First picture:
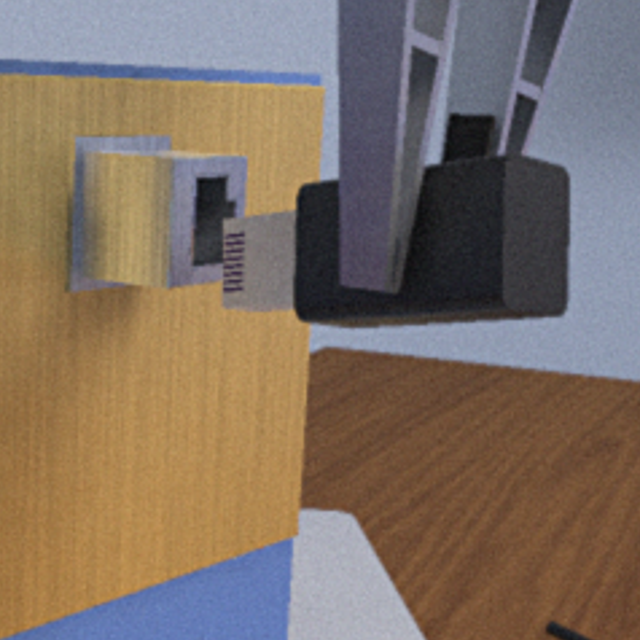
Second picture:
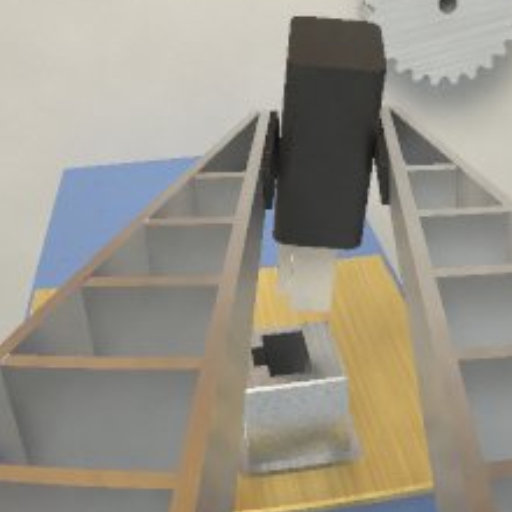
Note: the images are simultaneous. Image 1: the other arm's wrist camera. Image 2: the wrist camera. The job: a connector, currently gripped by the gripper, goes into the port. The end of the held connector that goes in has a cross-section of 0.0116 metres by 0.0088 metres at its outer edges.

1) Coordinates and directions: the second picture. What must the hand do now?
Tilt the connector's tail end 7 degrees to the left and 10 degrees further from the camera, pivoting on its tip. Roll it 10 degrees anticlockwise, as seen from its tail end. Move the connector 4.4 mm to the left and 5.6 mm nearer to the camera. Then guide it straight in.
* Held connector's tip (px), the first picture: (238, 266)
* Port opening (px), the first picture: (210, 221)
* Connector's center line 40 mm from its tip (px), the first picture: (500, 240)
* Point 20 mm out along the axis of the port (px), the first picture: (332, 233)
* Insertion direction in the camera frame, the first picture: [-0.75, -0.17, 0.64]
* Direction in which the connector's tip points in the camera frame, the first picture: [-0.68, 0.00, 0.74]
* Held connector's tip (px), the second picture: (309, 289)
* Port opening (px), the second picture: (286, 353)
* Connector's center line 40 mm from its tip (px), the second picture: (333, 72)
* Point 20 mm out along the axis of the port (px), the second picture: (278, 247)
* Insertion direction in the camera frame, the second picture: [0.03, 0.94, 0.33]
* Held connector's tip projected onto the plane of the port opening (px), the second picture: (311, 333)
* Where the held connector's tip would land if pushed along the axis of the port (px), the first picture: (185, 259)
